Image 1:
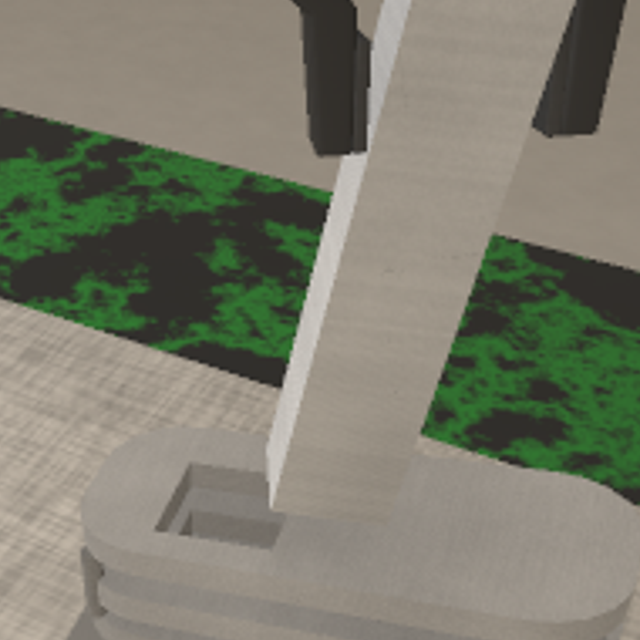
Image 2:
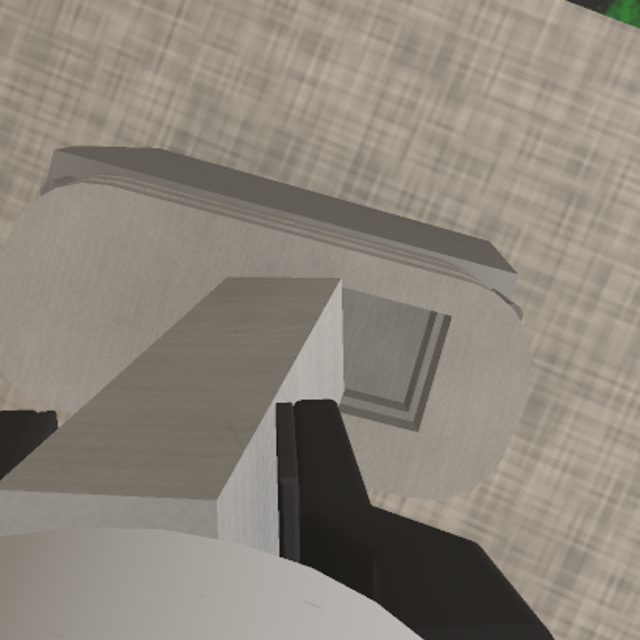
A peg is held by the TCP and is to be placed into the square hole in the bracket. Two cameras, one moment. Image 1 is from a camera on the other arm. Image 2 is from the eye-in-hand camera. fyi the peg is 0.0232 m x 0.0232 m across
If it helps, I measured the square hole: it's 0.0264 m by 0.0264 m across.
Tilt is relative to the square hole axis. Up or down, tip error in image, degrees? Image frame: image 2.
Up 3°
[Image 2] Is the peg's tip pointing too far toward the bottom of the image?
No
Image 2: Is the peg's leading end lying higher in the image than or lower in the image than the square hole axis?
Higher
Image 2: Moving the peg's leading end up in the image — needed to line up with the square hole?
No
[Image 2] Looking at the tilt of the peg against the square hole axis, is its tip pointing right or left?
Right
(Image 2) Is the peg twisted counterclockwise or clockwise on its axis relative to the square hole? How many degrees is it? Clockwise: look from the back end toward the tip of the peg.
Counterclockwise, 17°
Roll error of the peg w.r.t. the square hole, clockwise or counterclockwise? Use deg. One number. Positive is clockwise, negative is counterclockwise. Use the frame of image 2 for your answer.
-17
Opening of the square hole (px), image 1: (229, 504)
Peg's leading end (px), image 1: (324, 486)
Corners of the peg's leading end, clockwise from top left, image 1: (266, 448), (374, 462), (386, 526), (270, 511)
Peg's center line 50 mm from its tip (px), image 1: (393, 260)
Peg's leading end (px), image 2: (285, 333)
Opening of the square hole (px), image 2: (376, 359)
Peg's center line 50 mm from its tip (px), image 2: (227, 423)
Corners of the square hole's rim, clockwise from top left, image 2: (333, 284), (452, 316), (418, 432), (300, 402)
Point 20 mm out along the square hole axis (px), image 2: (388, 385)
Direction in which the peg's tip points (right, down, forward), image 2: [0.16, -0.15, 0.98]
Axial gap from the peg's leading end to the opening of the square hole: 10.6 mm
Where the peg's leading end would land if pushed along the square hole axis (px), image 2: (284, 322)
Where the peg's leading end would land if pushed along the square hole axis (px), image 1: (321, 526)
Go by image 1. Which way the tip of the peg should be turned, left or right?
It should be turned to the right.
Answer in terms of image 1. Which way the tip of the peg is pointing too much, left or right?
It points too much to the left.
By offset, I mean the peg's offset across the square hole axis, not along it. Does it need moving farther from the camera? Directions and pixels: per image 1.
Yes.
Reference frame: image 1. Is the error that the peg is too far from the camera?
No
